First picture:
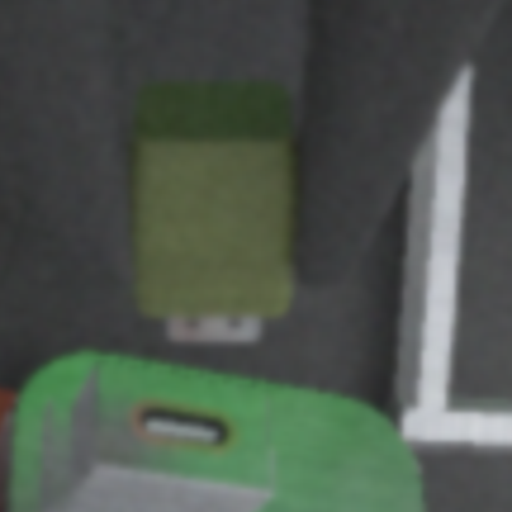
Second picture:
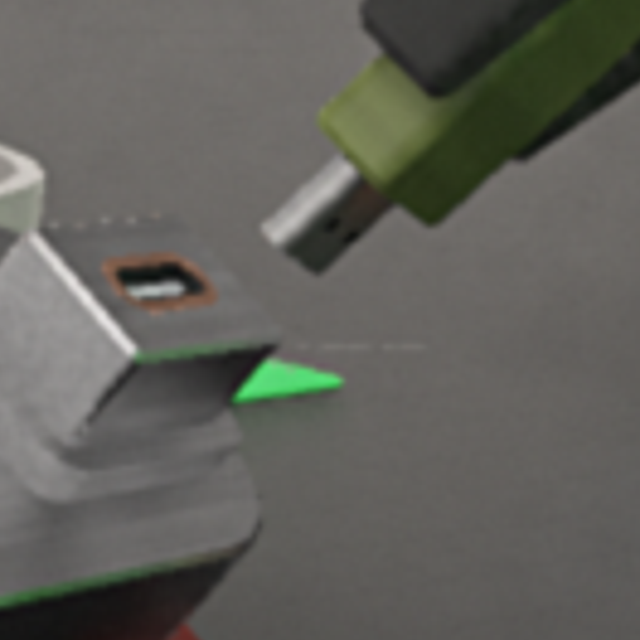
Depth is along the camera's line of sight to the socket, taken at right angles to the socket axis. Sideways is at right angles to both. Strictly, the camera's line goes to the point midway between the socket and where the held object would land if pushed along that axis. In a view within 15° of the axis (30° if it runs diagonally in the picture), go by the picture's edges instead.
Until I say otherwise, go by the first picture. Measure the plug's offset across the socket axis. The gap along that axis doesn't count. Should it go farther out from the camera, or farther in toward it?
Farther in toward the camera, 5 mm.

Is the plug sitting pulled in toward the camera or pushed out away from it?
Pushed out away from the camera, 5 mm.

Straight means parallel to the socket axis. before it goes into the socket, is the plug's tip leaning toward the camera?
no

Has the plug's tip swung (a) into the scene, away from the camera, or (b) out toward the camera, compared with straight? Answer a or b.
a

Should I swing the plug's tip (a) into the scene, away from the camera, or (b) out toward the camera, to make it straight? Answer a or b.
b

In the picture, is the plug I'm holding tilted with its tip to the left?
No

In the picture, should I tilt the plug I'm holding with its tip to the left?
Yes

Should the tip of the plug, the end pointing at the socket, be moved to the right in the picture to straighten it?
No

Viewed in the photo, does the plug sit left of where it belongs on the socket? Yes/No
Yes

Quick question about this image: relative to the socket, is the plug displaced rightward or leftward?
It's displaced leftward.

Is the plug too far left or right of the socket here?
left
